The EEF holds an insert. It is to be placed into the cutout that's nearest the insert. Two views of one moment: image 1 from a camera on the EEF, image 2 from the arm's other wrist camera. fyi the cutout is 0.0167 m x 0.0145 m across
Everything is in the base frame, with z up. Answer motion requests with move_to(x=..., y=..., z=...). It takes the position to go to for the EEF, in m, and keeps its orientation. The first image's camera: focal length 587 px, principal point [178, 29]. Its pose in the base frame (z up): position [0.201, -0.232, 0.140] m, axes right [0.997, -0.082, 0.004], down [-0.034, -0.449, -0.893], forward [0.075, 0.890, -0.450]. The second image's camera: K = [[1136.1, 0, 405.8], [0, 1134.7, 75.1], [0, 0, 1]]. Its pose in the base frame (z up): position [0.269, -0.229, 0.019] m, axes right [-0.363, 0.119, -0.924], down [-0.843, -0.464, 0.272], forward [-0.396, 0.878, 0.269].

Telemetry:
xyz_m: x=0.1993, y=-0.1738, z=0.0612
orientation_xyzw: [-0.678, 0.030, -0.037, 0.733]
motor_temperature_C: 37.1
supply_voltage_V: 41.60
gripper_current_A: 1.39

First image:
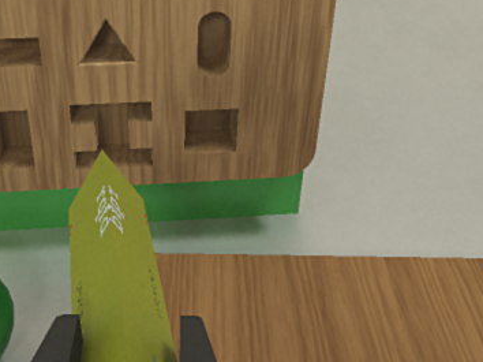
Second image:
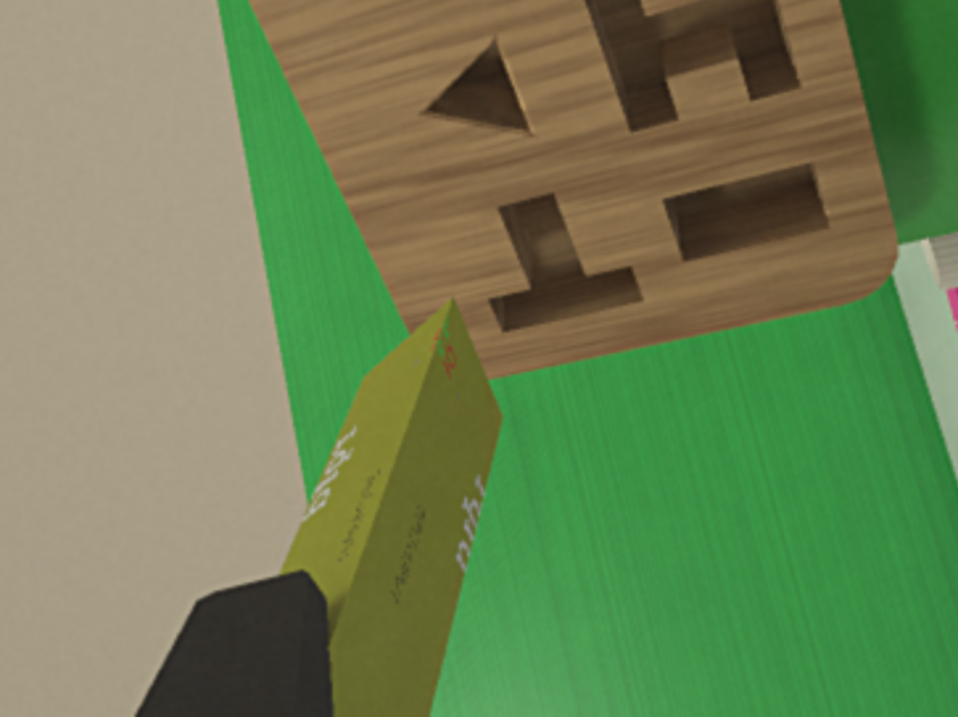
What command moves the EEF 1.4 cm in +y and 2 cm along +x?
move_to(x=0.2193, y=-0.1598, z=0.0612)

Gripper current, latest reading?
1.39 A

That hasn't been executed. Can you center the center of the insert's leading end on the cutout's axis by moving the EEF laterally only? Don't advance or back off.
move_to(x=0.1982, y=-0.1738, z=0.0605)
